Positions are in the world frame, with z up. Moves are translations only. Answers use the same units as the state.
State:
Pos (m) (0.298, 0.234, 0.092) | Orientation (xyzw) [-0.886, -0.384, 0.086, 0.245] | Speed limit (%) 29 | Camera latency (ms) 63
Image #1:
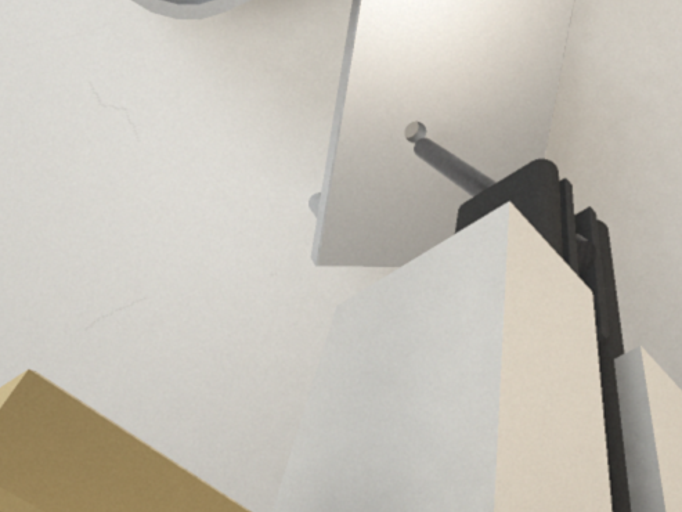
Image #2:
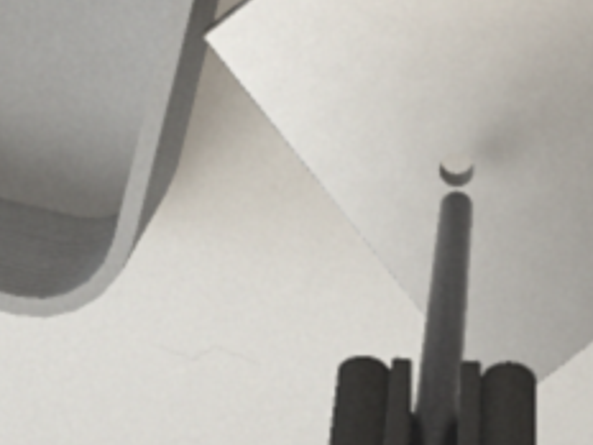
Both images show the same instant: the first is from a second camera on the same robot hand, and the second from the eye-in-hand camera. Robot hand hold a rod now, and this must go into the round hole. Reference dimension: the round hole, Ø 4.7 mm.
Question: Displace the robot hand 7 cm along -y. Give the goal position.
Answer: (0.298, 0.164, 0.092)
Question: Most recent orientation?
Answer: [-0.886, -0.384, 0.086, 0.245]
